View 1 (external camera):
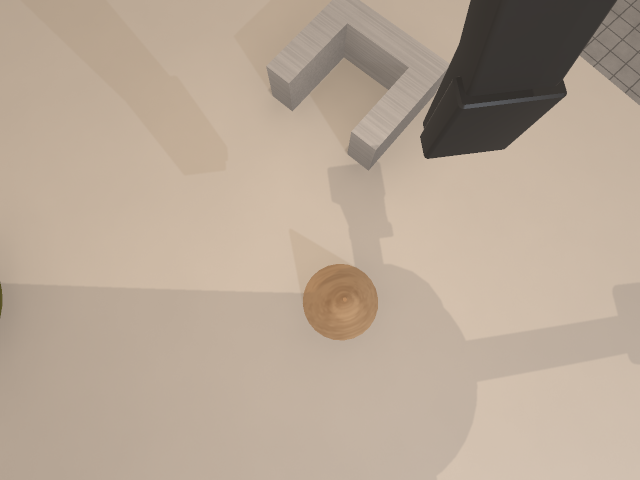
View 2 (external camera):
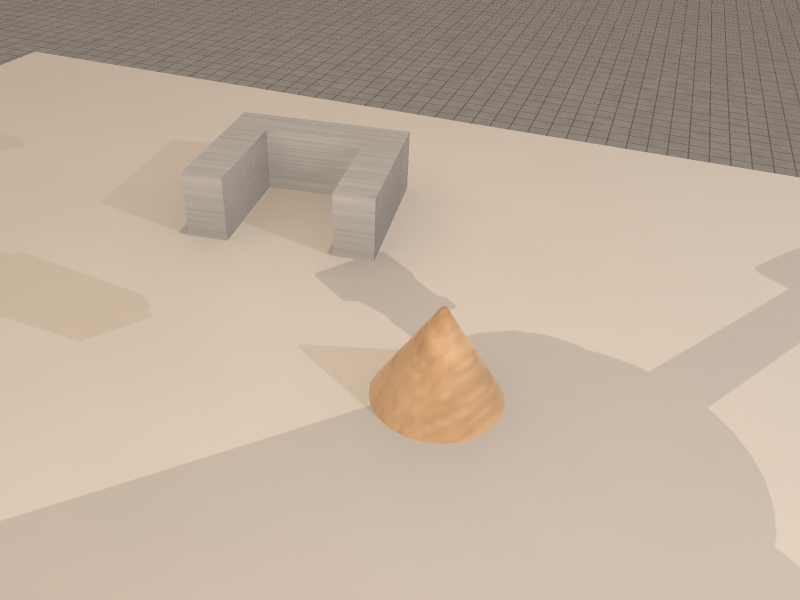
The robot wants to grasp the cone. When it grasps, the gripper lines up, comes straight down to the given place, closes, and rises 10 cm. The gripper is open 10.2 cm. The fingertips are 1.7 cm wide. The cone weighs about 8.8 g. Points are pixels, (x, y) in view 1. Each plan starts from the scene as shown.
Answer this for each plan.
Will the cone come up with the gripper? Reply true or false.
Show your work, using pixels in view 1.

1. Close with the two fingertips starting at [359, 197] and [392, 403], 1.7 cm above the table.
Way in: clear.
The fingers overlap it by 0.4 cm from their tips.
They meet a corner or a slope.
That's too steep for friction to hold.
Answer: false

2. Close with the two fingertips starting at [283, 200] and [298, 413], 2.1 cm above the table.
Way in: clear.
Between the pads: nothing. They close 0.9 cm to the side of it.
Answer: false
